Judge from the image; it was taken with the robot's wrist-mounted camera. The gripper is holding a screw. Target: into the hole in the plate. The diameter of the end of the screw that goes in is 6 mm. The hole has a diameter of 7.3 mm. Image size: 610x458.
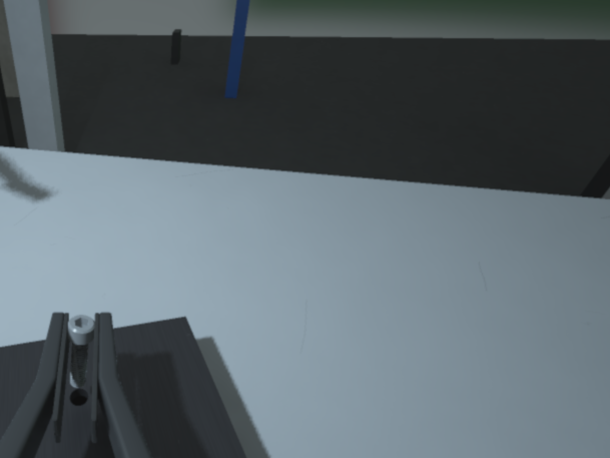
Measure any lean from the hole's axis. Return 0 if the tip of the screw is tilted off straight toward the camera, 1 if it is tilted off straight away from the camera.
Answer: 0
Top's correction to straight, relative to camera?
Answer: 6.8° toward the camera.
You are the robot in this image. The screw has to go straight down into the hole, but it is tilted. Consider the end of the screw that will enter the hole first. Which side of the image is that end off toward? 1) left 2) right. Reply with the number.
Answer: 1
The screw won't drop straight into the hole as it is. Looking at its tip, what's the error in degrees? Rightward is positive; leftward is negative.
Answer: -8.8°
